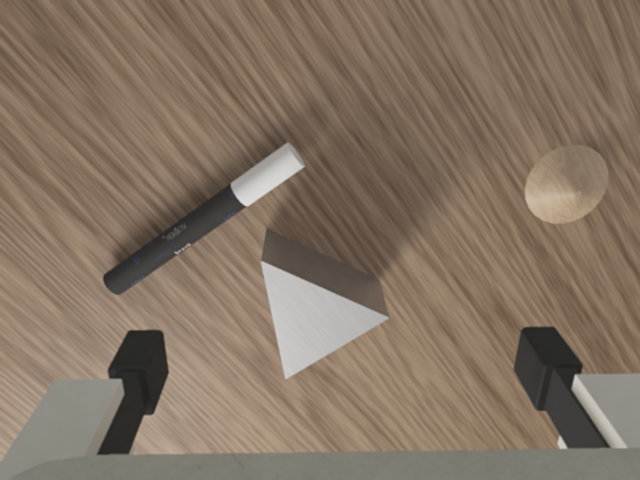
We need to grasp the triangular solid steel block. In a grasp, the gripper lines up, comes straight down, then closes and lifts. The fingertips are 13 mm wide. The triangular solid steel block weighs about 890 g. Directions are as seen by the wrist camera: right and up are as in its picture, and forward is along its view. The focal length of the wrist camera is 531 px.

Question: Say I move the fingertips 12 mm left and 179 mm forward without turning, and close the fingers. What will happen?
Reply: It's held firmly, and lifts cleanly.

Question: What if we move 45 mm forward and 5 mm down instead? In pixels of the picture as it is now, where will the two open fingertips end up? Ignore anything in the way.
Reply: (202, 339) and (471, 337)

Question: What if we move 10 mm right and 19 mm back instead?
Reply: (184, 368) and (582, 364)

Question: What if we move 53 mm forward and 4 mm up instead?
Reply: (206, 311) and (466, 309)
